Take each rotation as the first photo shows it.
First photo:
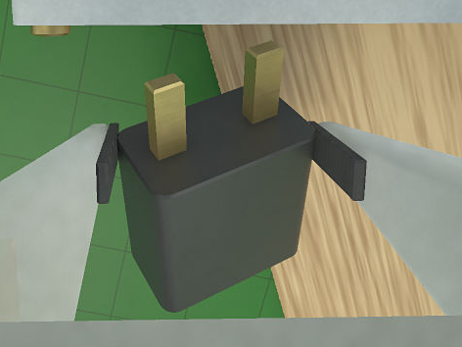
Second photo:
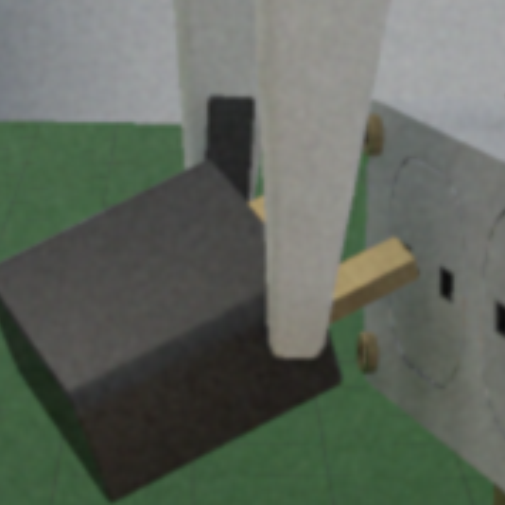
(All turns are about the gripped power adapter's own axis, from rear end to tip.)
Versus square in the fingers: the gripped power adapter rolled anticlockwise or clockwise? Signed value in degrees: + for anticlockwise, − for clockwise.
26
